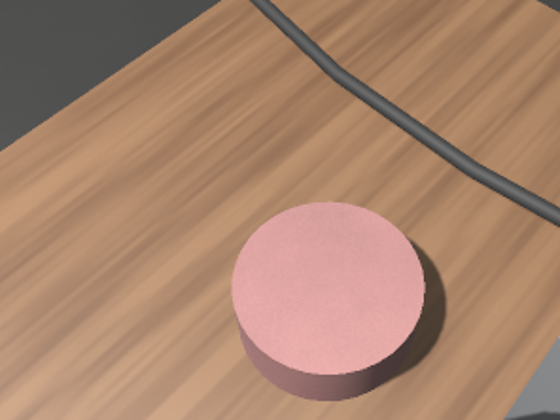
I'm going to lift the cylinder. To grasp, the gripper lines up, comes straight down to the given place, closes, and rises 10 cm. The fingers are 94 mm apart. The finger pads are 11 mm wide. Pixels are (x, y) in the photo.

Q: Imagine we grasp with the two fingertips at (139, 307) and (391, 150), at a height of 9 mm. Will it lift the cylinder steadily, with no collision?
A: No
